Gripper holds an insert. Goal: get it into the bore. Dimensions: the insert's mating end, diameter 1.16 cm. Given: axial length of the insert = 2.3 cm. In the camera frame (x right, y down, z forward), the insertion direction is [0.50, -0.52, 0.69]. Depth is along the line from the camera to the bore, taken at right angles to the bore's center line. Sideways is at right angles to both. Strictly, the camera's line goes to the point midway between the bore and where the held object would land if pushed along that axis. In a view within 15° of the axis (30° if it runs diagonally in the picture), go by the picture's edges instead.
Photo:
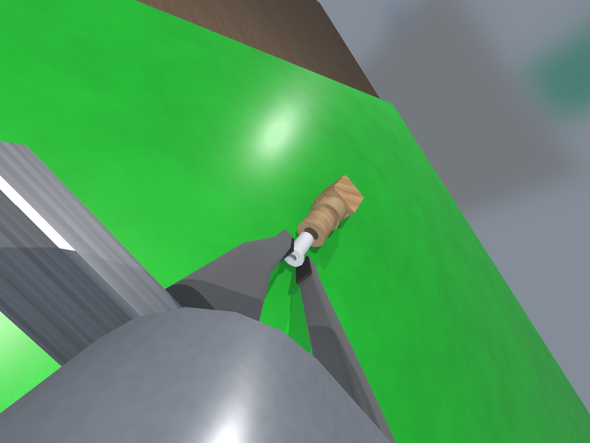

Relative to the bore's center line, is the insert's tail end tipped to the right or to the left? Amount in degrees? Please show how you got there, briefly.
Tip at [306, 238]
20 mm back along its center line: [294, 254]
If it were straight, that would be at [293, 255]
The difference has a component of 0.8 px to the right
At about 1.49 px/mm, that's 0.8 / 1.49 = 0.5 mm
Its tail end leans asin(0.5 / 20) = 1° that way, so its tip points to the left
Final answer: 1° right
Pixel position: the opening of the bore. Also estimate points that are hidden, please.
[310, 234]
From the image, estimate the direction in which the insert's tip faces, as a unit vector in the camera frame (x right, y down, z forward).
[0.45, -0.49, 0.75]
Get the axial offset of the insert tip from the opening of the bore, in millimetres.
6.7
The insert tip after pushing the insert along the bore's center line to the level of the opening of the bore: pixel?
[310, 233]
